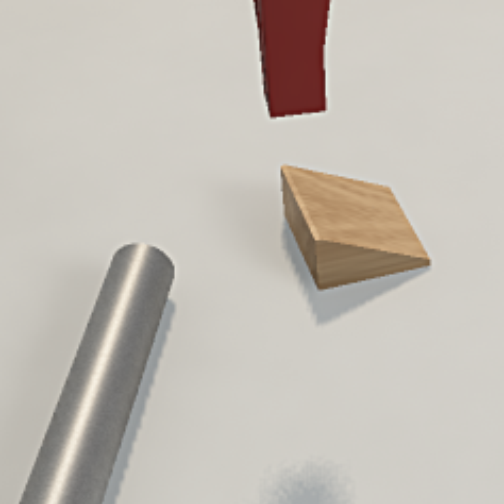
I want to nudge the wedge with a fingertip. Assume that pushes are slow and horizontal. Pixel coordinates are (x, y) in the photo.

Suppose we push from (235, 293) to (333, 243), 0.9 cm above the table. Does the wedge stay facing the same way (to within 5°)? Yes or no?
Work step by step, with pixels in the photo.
In the photo, it goes mostly right.
The center of mass is at (340, 225).
The push's line passes below the center of mass.
Pushing right, below the center of mass, turns it counterclockwise.
Answer: No
